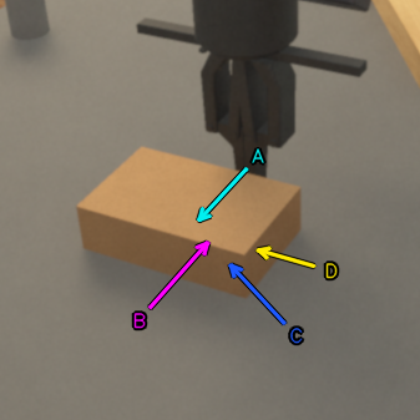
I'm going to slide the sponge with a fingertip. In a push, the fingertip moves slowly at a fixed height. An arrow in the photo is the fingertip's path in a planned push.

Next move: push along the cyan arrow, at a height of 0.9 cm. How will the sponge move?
It slides along with almost no turn.
